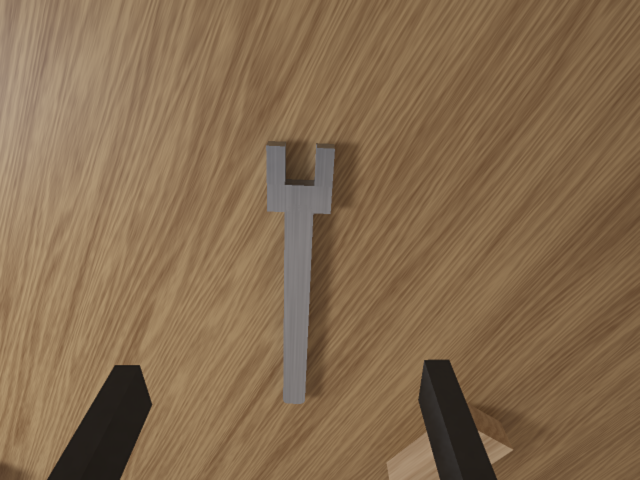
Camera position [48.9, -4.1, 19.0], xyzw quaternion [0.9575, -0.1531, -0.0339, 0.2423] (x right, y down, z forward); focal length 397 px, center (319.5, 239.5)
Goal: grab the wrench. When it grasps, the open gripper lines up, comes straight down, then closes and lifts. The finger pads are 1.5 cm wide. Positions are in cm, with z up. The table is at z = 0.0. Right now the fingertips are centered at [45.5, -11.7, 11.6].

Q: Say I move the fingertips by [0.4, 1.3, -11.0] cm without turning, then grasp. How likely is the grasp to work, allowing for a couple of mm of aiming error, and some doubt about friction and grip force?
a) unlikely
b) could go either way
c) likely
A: b
